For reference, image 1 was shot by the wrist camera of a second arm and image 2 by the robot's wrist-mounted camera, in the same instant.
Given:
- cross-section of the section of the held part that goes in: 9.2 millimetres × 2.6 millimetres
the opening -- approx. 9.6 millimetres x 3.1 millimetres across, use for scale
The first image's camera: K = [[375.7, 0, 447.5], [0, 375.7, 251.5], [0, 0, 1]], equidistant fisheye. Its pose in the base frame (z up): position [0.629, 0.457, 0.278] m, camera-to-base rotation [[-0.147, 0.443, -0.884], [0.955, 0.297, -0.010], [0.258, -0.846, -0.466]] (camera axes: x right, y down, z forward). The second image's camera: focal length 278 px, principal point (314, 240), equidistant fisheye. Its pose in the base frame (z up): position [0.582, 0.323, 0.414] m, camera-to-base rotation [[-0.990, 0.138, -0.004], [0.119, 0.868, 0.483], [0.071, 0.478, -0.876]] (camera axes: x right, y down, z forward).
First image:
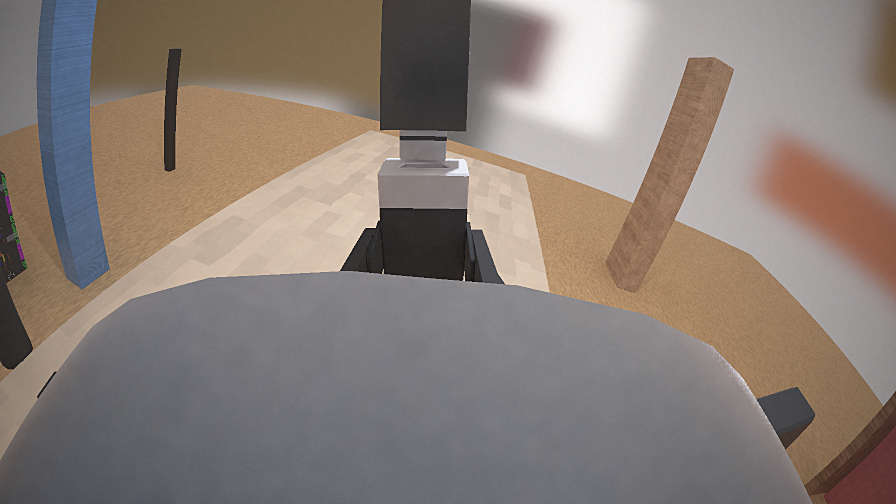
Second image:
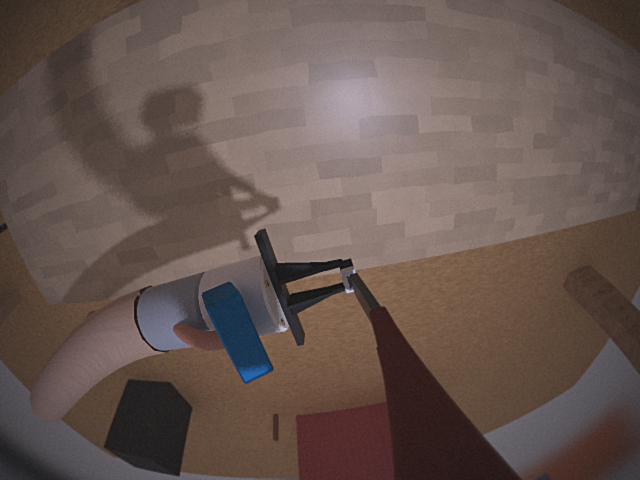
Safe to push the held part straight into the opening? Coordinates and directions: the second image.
Not yet. Tilt the held part's tail end 8° to the left, pivoting on its tip. Move the held part 2.5 mm to the left. Then slide it straight in.
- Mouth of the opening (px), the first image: (424, 165)
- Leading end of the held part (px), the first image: (423, 158)
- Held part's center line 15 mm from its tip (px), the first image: (424, 83)
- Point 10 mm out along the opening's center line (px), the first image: (424, 114)
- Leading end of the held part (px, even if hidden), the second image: (353, 280)
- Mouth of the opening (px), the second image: (350, 281)
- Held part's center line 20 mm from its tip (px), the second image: (361, 292)
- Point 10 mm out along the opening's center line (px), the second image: (352, 287)
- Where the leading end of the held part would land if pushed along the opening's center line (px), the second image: (353, 280)
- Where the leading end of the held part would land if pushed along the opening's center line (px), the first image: (423, 161)
